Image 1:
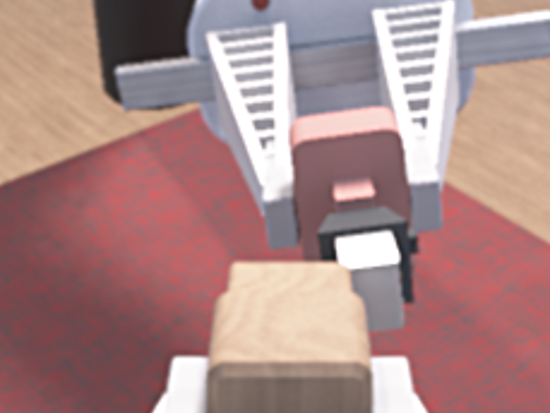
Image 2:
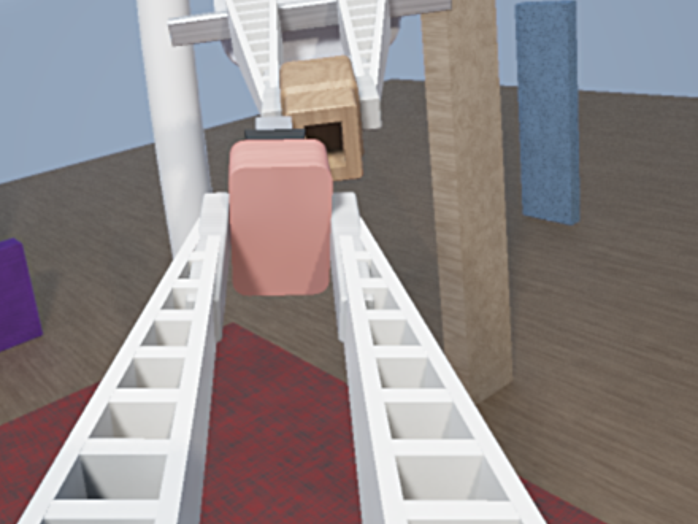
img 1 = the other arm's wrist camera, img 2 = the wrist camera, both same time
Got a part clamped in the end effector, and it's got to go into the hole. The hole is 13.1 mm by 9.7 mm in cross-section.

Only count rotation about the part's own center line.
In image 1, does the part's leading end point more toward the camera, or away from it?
Toward
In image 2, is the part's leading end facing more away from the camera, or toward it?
Away
